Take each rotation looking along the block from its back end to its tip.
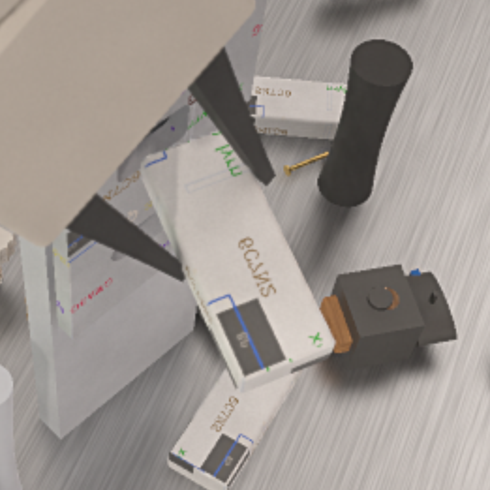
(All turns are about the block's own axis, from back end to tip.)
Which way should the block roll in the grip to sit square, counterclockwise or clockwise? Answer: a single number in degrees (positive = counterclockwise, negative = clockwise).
+19
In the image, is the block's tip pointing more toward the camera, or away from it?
away
